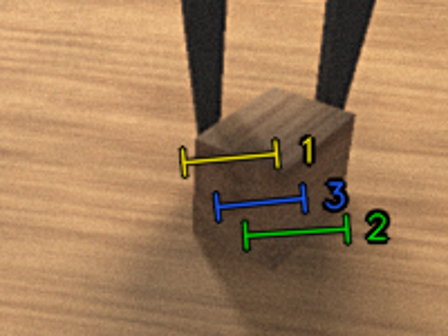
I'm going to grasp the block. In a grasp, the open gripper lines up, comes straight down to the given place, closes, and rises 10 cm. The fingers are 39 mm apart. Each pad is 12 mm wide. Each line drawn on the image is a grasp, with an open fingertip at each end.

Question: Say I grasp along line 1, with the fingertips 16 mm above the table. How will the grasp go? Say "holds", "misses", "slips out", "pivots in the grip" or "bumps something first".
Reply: bumps something first
